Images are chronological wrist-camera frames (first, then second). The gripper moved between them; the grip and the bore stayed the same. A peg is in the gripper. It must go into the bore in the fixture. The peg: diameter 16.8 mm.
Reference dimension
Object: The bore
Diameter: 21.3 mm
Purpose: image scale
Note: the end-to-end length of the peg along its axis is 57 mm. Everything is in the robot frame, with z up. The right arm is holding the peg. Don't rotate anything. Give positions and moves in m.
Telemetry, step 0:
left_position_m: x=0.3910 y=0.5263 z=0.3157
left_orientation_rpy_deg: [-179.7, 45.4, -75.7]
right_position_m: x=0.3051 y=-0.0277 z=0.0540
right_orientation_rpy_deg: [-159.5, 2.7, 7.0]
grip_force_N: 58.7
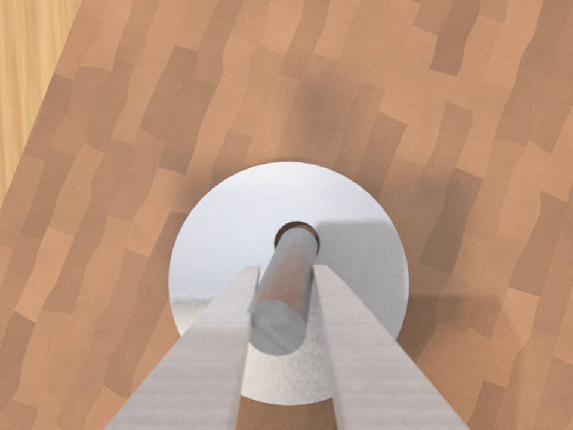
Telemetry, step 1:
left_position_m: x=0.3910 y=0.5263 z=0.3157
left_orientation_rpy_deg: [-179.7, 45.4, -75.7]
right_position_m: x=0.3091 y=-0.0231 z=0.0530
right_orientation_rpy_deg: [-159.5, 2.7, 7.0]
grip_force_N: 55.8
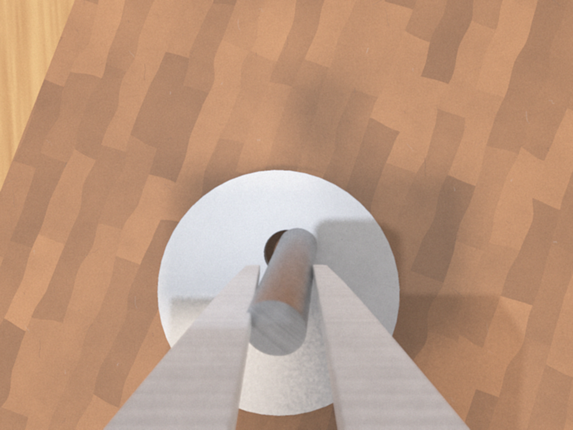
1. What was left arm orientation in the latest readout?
[-179.7, 45.4, -75.7]

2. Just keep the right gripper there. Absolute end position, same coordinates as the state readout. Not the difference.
x=0.3091 y=-0.0231 z=0.0530

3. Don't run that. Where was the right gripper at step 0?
x=0.3051 y=-0.0277 z=0.0540
